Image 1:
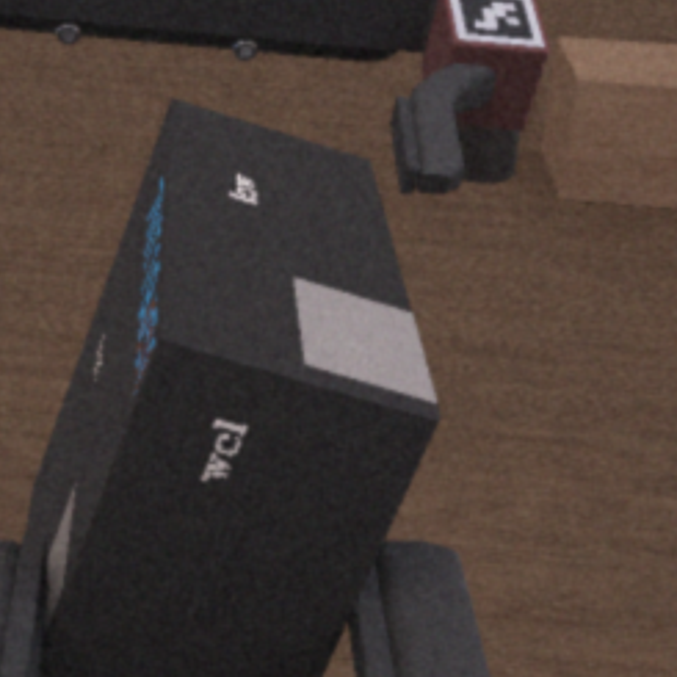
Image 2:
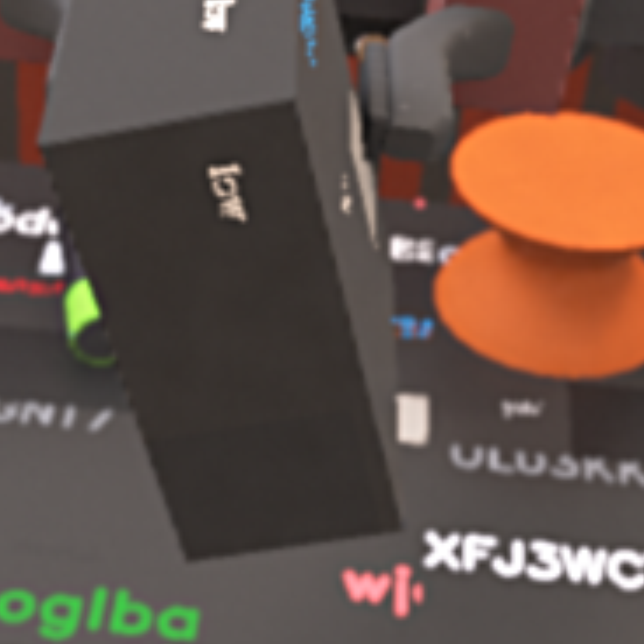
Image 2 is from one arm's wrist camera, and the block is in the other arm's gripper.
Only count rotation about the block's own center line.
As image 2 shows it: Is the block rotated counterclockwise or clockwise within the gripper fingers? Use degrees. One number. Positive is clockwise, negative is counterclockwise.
-19
